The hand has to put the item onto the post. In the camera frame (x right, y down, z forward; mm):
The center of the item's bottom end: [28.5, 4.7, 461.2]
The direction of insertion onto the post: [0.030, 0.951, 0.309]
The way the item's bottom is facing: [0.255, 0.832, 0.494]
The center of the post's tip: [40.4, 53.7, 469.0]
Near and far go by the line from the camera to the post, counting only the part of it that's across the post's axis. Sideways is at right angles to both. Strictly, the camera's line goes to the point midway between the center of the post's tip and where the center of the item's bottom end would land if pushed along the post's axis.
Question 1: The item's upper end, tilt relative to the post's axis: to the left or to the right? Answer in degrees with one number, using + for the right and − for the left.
-12
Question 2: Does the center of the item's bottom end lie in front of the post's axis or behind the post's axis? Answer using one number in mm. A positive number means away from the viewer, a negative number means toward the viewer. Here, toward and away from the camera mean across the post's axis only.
7
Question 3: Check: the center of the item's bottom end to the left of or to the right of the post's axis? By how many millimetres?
Left, 11 mm
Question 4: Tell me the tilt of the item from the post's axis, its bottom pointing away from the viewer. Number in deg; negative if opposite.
13
